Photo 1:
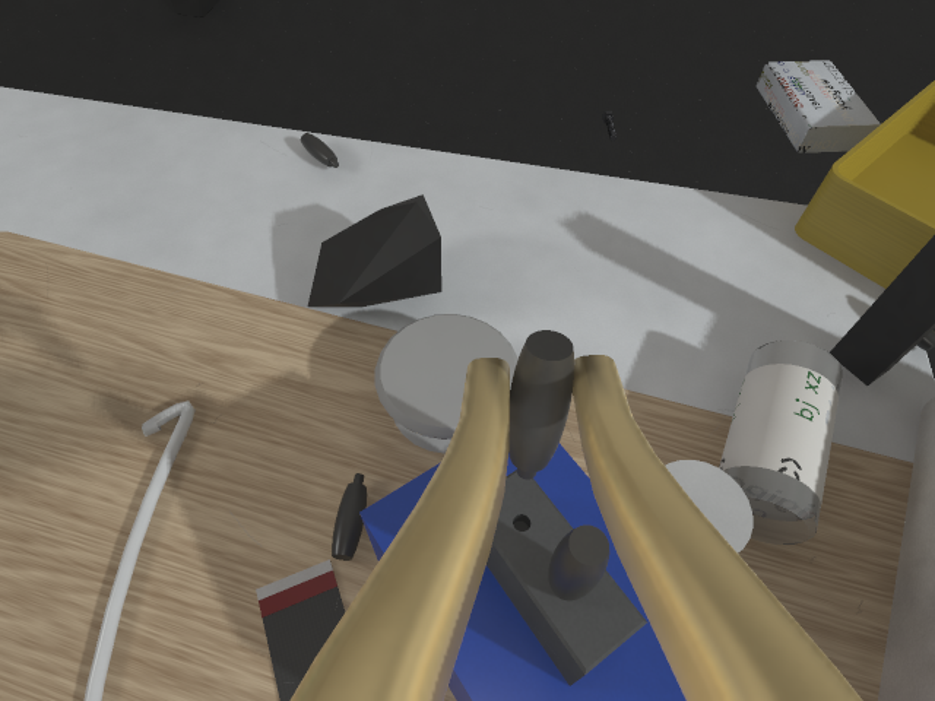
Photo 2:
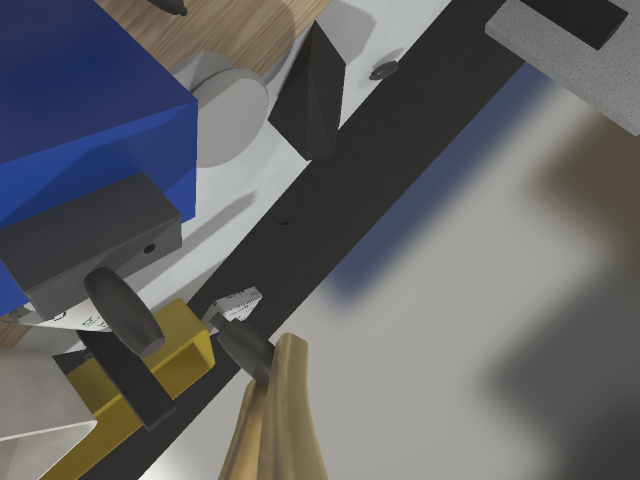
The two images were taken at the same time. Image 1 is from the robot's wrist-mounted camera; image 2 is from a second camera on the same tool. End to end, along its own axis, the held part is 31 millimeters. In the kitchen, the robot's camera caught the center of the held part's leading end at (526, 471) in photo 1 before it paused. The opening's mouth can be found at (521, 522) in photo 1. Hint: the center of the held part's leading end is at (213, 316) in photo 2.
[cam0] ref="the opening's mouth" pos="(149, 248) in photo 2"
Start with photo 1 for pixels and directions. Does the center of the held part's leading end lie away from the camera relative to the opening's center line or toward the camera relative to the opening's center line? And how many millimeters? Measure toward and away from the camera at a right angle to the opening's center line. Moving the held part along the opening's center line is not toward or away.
1 mm toward
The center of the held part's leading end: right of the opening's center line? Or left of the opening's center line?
Left
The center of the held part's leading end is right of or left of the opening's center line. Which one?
Left
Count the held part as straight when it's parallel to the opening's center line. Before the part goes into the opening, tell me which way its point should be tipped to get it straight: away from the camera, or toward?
Away
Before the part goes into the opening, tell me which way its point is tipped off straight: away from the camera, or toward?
Toward
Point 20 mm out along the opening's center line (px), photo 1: (530, 489)
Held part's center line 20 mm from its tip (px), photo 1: (540, 396)
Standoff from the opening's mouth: 30 mm
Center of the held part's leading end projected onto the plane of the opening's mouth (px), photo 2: (151, 244)
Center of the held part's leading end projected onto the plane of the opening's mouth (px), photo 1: (514, 525)
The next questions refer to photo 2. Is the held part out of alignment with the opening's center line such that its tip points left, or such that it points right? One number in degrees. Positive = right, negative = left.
-7
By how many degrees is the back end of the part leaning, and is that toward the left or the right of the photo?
7°, toward the right.
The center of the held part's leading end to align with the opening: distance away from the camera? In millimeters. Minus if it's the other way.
2
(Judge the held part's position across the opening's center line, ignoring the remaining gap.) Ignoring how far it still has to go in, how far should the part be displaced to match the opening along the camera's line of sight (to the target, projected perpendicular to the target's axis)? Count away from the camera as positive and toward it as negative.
+2 mm
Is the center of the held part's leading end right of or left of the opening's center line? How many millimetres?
1 mm right
